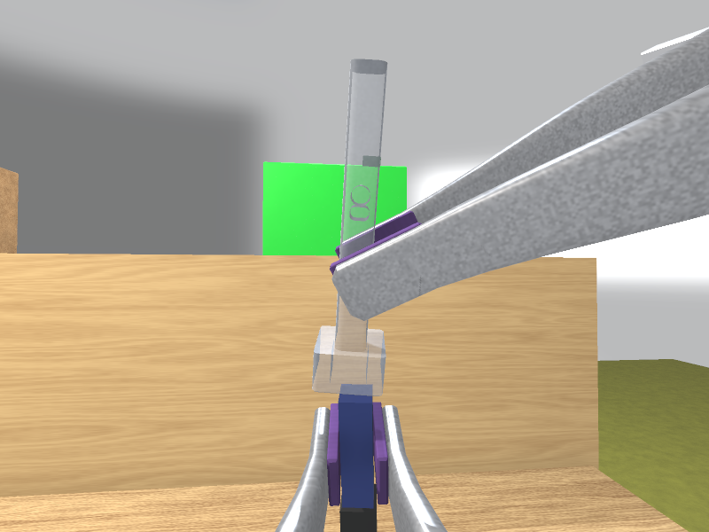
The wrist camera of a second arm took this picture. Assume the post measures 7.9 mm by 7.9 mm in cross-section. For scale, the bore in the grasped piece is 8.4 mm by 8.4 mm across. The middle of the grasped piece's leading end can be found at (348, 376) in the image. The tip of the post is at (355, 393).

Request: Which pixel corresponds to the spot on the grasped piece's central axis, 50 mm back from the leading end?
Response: (362, 161)
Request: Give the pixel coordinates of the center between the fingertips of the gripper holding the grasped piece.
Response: (344, 280)
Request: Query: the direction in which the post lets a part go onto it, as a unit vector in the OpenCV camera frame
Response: [0.02, 0.97, 0.26]
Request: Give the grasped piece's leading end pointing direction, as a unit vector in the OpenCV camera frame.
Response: [-0.06, 0.97, 0.23]
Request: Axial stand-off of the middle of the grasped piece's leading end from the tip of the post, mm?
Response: 4.0 mm
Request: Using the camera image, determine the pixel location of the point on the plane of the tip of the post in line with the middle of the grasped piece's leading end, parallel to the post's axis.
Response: (349, 391)
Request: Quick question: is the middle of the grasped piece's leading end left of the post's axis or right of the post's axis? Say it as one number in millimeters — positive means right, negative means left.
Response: -1.6
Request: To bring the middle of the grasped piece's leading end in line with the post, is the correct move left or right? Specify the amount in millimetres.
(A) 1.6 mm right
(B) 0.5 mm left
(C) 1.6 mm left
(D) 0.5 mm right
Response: A
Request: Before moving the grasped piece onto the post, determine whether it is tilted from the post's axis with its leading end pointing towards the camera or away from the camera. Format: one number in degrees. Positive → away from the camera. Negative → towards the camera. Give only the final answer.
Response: -1
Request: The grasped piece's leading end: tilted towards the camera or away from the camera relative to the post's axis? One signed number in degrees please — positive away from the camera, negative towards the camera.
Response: -1
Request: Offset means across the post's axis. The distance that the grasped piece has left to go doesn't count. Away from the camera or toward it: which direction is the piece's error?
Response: Away from the camera.
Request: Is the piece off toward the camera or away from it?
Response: away
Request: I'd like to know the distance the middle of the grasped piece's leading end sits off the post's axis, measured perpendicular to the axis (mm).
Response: 1.8 mm
